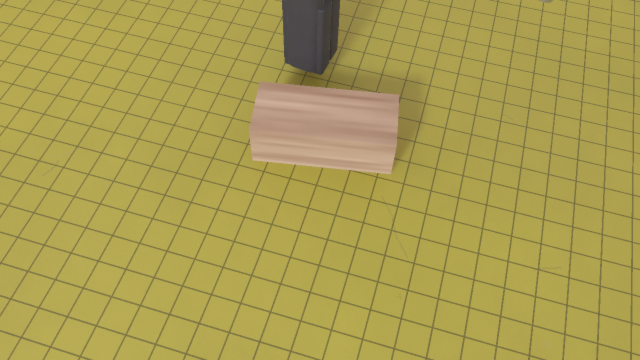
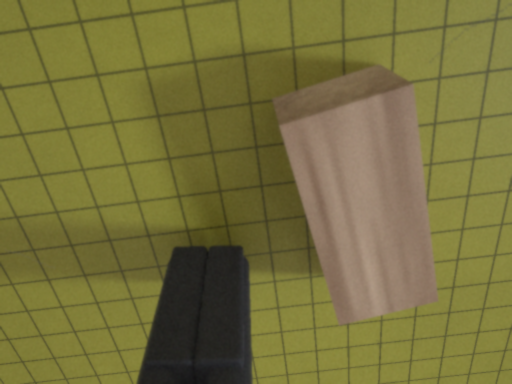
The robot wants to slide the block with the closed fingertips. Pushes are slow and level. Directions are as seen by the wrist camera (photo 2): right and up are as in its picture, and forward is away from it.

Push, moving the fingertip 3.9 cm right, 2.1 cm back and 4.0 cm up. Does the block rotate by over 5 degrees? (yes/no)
yes
